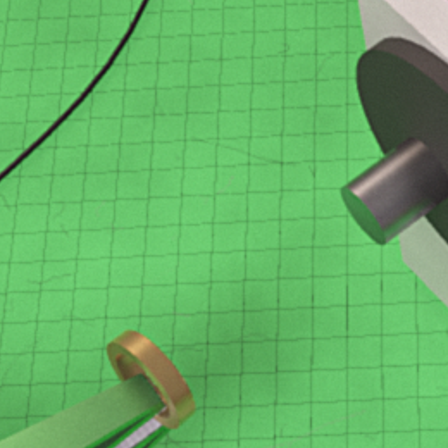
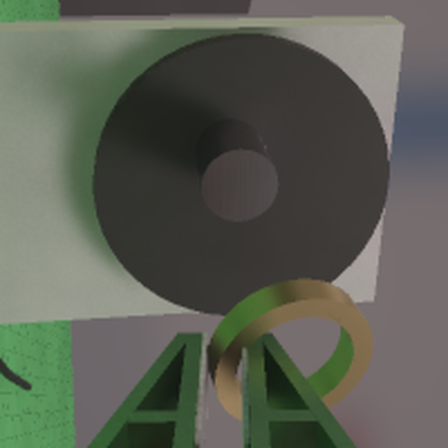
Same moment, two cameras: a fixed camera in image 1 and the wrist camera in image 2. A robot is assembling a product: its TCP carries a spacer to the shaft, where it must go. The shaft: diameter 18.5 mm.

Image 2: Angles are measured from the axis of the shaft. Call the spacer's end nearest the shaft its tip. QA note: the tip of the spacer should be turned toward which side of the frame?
Right
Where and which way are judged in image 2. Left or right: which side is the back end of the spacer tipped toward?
Right
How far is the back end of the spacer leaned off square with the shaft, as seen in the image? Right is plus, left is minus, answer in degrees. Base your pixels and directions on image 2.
7°
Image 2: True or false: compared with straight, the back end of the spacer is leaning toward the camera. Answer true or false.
false
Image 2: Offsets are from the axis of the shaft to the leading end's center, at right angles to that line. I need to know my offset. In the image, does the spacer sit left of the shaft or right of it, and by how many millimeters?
Left of it, 1 mm
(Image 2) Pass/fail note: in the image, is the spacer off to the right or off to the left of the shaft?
Off to the left
